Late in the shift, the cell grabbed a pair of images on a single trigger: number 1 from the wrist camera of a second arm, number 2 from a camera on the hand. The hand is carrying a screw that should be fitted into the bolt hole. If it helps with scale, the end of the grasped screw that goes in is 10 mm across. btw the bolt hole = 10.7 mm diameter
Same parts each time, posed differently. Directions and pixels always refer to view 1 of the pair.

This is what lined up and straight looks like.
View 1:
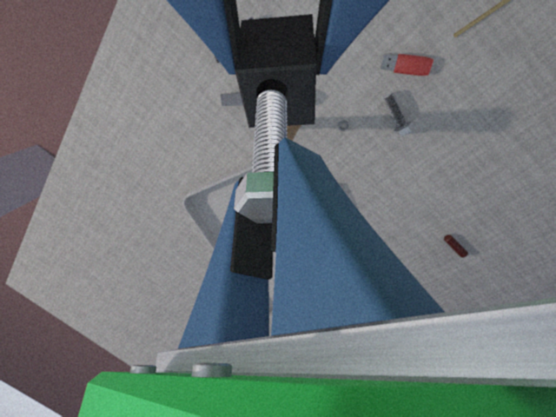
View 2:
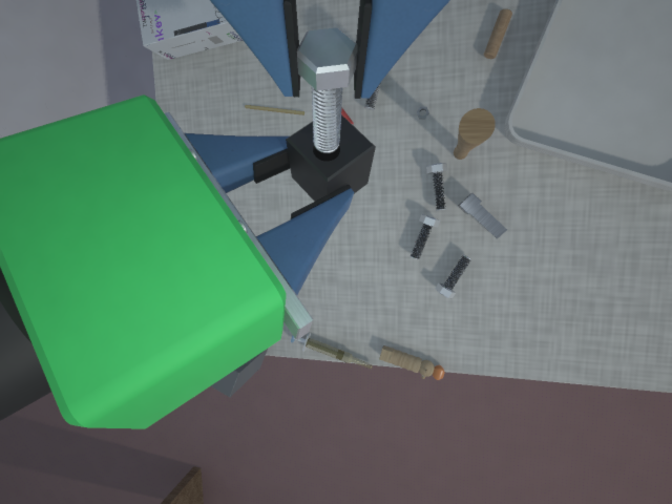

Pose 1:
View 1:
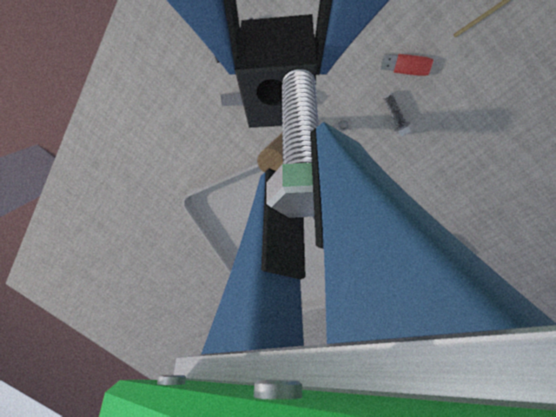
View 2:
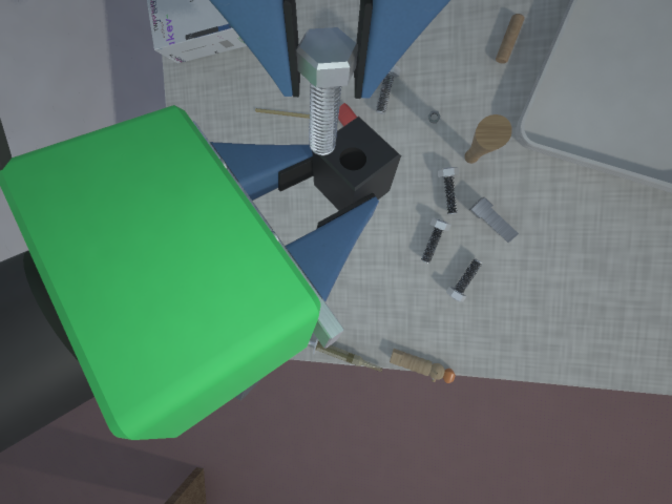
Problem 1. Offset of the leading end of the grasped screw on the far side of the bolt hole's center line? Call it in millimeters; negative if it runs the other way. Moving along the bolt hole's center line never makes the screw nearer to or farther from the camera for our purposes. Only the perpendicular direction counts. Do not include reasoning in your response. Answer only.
-8.7

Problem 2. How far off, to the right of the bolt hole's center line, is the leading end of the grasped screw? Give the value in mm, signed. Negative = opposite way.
8.3
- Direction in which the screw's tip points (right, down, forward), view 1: [0.00, -0.91, 0.43]

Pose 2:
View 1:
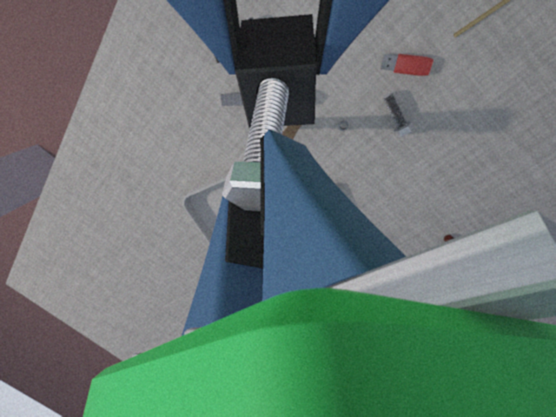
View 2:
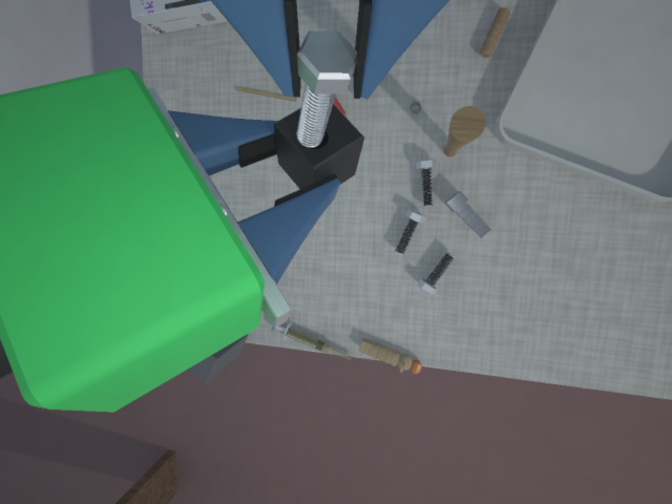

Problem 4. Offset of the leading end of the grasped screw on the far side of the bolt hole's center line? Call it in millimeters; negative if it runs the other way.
-1.9

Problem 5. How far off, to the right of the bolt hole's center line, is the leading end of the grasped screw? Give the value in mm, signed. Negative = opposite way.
0.6
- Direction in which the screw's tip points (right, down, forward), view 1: [0.14, -0.90, 0.42]

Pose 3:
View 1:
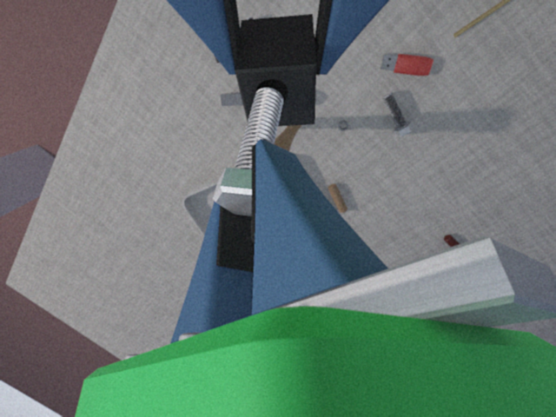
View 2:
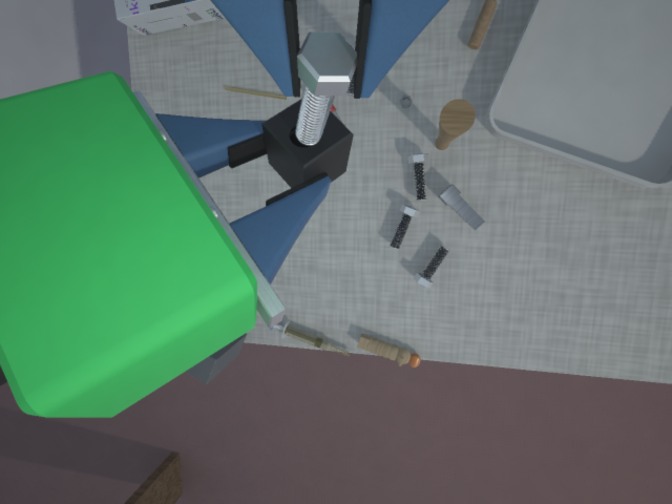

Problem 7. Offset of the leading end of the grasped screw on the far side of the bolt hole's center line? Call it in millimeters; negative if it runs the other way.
1.6

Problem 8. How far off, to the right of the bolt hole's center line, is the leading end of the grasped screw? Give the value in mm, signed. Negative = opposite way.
-0.8
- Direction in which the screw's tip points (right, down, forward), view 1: [0.17, -0.89, 0.42]
